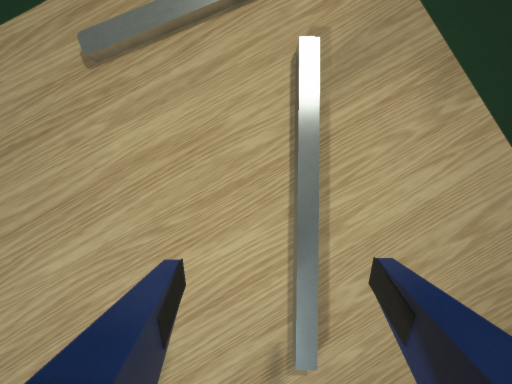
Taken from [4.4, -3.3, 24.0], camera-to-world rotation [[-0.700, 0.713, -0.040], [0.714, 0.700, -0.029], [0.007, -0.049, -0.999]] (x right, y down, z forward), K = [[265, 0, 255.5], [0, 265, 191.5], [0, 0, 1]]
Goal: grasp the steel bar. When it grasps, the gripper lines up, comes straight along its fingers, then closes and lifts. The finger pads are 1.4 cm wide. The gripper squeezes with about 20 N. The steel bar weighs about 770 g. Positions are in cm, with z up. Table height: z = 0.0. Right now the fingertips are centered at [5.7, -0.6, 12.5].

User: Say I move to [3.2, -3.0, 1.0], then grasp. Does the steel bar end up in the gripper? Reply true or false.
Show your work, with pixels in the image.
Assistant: Open fingertips: [220, 197] and [312, 197]
Their height above the table: 1.0 cm
Way in: a finger hits the steel bar at [315, 211].
Answer: false

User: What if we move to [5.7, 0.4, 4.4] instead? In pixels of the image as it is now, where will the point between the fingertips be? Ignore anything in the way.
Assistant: [277, 253]

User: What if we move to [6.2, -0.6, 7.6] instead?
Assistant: [265, 256]

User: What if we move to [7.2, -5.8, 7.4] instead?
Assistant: [194, 208]

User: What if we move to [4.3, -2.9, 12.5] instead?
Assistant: [262, 210]

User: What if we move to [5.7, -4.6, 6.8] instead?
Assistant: [225, 204]

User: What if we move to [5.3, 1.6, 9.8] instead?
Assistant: [308, 280]

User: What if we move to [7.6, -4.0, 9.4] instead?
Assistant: [203, 238]

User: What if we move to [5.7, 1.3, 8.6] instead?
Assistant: [295, 277]
